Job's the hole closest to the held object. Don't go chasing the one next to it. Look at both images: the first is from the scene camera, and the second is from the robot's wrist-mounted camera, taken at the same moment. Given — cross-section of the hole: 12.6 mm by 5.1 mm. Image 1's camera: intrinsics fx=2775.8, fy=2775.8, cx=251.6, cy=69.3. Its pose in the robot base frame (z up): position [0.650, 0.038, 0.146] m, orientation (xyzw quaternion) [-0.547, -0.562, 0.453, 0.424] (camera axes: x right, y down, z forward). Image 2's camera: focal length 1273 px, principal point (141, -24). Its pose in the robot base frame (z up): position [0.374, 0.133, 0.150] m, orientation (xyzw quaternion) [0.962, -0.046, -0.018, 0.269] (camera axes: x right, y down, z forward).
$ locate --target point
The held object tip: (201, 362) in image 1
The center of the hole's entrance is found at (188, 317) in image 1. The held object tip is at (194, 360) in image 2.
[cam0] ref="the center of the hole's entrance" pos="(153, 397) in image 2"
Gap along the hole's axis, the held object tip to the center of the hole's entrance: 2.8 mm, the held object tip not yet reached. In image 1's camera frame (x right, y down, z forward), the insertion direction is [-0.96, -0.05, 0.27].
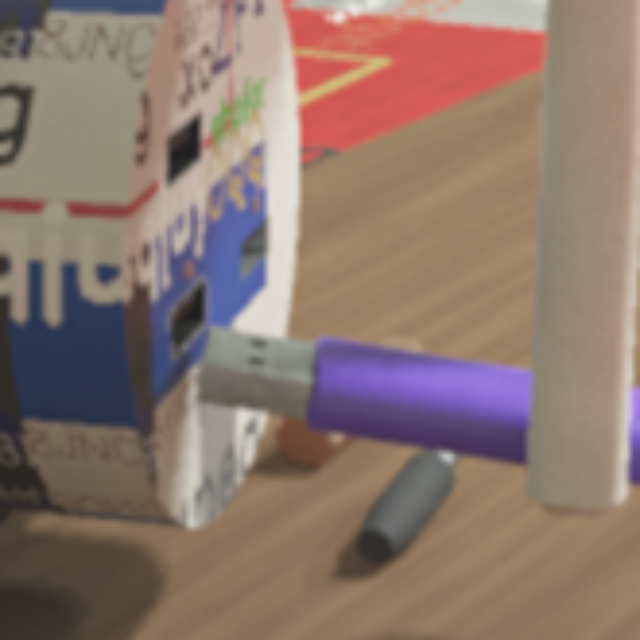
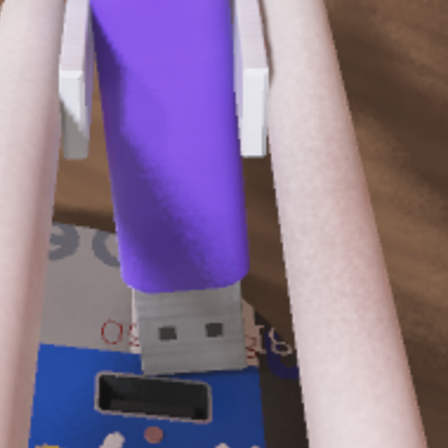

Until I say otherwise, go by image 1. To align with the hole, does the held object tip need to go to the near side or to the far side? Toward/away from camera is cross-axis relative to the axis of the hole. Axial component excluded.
Far side

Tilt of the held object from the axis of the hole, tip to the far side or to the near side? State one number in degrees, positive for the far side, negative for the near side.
-16

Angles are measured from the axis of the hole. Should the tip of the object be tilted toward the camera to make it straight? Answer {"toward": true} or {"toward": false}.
{"toward": false}

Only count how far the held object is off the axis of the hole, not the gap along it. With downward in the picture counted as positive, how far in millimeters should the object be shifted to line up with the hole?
-4.7 mm

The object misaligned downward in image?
Yes

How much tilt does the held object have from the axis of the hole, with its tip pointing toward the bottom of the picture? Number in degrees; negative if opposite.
-5
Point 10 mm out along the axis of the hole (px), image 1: (277, 323)
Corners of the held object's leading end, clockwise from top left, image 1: (208, 324), (202, 362), (194, 402), (201, 363)
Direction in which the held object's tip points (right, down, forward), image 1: [-0.99, -0.17, 0.00]
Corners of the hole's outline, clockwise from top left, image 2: (99, 373), (207, 385), (209, 421), (97, 409)
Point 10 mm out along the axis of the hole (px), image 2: (166, 335)
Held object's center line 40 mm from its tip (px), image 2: (163, 45)
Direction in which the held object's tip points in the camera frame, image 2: [0.09, 0.93, 0.35]
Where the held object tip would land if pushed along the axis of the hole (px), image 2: (190, 377)
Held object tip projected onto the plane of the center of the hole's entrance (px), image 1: (177, 360)

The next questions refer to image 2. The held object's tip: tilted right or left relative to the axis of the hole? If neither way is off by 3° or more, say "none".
Right

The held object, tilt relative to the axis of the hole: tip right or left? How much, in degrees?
Right, 15°
